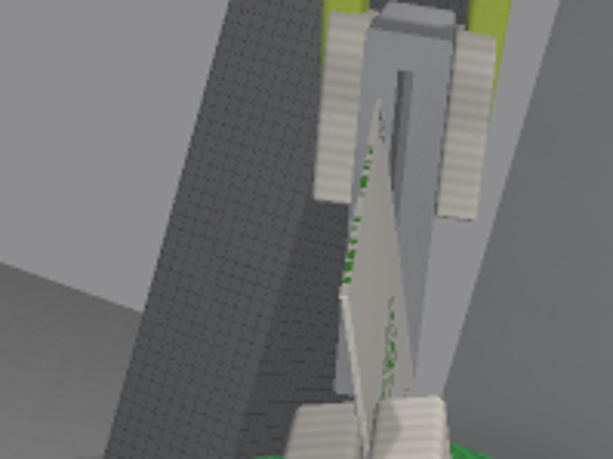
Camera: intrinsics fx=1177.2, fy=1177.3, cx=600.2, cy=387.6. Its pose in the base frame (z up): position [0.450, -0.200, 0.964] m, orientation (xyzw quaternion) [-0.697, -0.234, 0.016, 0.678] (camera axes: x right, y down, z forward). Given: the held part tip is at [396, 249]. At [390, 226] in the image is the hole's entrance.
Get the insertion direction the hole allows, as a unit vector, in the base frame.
[-0.52, 0.81, 0.26]

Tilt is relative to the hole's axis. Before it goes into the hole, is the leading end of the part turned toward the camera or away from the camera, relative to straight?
toward

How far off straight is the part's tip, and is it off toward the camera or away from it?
4°, toward the camera

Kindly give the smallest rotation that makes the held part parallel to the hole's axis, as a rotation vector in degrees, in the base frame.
[-4, -1, -3]

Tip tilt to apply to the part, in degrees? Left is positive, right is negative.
-2°

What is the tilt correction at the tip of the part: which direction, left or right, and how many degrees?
Right, 2°

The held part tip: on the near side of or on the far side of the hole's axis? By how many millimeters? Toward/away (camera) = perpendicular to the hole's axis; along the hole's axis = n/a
far side, 2.6 mm

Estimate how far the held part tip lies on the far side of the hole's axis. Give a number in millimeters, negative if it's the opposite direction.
2.6

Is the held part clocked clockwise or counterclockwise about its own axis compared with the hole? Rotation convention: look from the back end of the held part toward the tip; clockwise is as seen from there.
counterclockwise

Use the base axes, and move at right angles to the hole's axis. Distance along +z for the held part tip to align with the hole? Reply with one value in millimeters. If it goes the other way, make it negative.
2.4

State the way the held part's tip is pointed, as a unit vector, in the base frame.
[-0.55, 0.77, 0.33]

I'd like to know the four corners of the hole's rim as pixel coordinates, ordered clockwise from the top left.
[398, 69], [413, 72], [383, 369], [369, 367]

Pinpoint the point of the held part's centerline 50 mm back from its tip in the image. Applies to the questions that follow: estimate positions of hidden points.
[386, 374]

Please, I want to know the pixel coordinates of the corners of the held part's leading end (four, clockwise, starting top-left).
[376, 107], [382, 107], [413, 377], [409, 377]

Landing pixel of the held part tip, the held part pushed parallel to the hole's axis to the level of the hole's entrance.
[397, 242]
